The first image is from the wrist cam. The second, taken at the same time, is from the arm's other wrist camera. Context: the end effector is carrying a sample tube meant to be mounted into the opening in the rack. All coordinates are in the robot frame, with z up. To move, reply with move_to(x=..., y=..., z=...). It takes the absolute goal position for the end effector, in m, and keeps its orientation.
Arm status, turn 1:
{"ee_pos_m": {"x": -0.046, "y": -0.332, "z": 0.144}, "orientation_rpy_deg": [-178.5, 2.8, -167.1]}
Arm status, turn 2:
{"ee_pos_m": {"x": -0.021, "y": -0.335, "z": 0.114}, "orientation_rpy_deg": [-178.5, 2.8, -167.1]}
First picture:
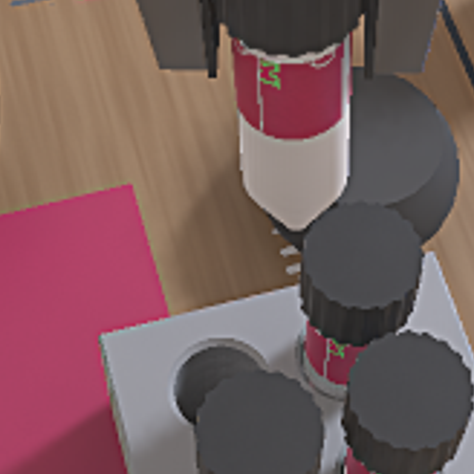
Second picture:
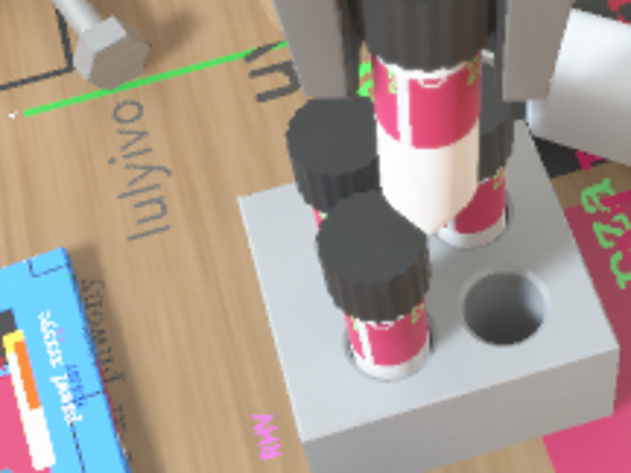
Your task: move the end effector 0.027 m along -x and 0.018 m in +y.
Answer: move_to(x=-0.048, y=-0.317, z=0.114)

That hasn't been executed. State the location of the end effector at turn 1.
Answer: {"x": -0.046, "y": -0.332, "z": 0.144}

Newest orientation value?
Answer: [-178.5, 2.8, -167.1]
